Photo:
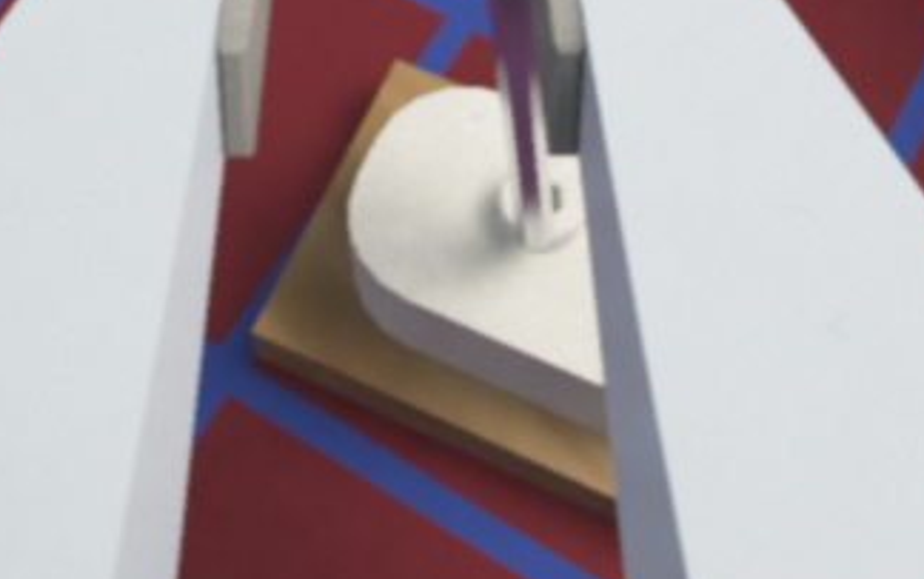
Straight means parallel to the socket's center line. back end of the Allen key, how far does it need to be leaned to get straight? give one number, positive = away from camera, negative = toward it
-5°

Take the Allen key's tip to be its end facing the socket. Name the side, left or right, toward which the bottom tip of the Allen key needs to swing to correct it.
left

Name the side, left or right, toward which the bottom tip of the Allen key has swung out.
right

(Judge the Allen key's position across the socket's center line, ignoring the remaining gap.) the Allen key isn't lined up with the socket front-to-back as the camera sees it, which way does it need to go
back, away from the camera

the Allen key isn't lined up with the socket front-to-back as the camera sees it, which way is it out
forward, toward the camera
